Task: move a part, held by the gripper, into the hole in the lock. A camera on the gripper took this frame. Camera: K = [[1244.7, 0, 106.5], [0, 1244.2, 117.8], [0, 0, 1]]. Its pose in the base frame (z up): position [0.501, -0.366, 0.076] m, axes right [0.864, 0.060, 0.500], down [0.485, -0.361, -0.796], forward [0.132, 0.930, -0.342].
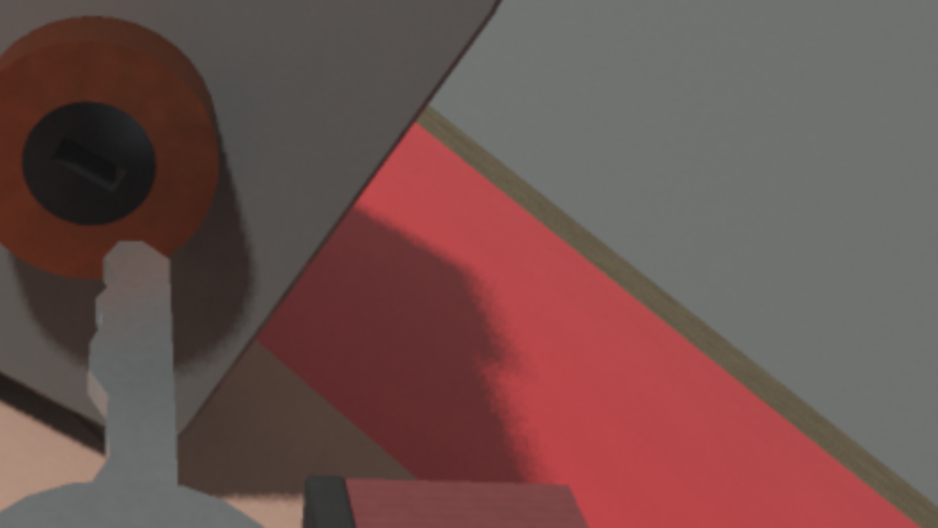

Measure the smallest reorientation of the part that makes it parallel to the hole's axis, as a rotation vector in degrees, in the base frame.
[0, 0, -2]

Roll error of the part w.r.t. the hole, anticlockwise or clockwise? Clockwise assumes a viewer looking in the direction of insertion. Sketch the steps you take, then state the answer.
Across its tip, its midline runs from [119, 252] to [142, 252]
Matched to the hole, that would run from [121, 247] to [140, 257]
So it's rolled about 29° anticlockwise
Answer: anticlockwise

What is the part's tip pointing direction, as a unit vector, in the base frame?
[-0.04, 1.00, 0.00]

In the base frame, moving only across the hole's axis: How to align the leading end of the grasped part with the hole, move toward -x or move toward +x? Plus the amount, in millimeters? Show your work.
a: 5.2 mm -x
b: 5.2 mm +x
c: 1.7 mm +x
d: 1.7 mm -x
Move to the right ≈ -4.6 mm, along [0.92, 0.00, 0.39]
Move away from the viewer ≈ -2.6 mm, along [0.39, 0.00, -0.92]
x: -4.6 × 0.92 + -2.6 × 0.39 = -5.2 mm
Answer: a

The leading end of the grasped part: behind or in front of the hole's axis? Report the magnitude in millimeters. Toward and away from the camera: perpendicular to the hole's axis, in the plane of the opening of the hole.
2.6 mm behind

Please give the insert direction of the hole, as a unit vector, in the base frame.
[0.00, 1.00, 0.00]

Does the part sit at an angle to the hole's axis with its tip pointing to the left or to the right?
left

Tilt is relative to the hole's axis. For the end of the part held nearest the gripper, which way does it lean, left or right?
right

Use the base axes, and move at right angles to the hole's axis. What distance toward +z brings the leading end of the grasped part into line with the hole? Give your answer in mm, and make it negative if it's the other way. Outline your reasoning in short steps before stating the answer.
Move to the right ≈ -4.6 mm, along [0.92, 0.00, 0.39]
Move away from the viewer ≈ -2.6 mm, along [0.39, 0.00, -0.92]
z: -4.6 × 0.39 + -2.6 × -0.92 = 0.6 mm
Answer: 0.6

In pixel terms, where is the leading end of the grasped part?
[130, 252]

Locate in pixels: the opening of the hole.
[88, 164]

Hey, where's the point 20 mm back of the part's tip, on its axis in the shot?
[127, 394]

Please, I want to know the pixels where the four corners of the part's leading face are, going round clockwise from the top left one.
[119, 240], [142, 241], [141, 264], [119, 263]

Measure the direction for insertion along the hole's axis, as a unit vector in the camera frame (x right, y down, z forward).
[0.06, -0.36, 0.93]

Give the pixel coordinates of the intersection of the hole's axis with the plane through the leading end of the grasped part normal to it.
[79, 216]

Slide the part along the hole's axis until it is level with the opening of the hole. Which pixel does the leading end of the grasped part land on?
[135, 197]

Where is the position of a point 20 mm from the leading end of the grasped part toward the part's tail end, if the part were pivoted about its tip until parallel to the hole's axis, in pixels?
[118, 389]
